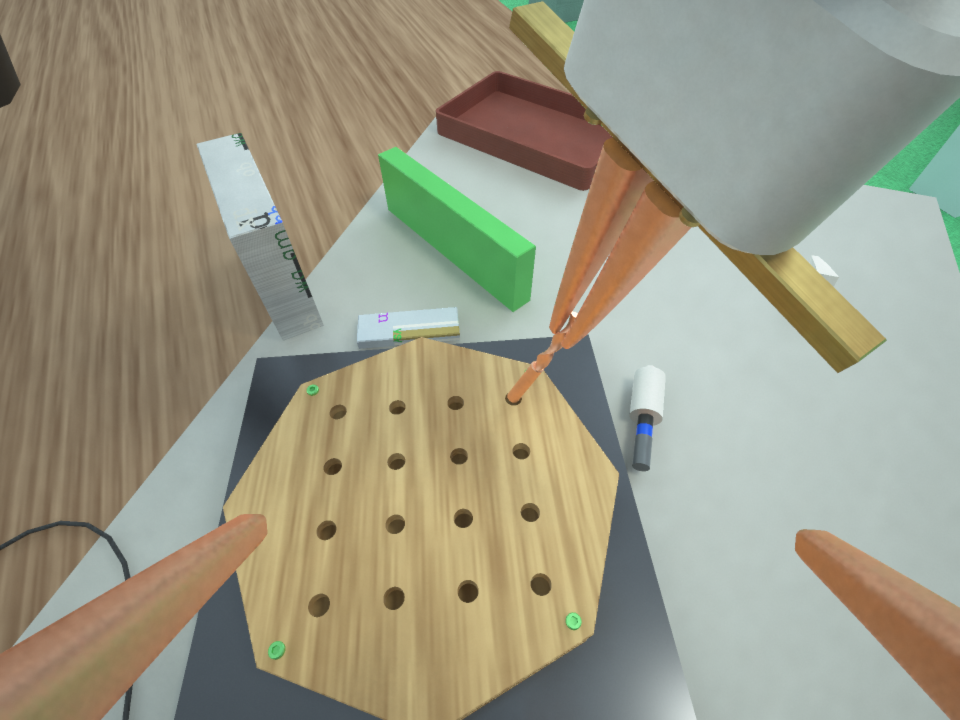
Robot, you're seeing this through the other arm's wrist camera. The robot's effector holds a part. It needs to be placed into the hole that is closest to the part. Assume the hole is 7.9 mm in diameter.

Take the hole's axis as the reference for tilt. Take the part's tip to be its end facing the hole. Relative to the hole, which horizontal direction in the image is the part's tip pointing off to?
Left
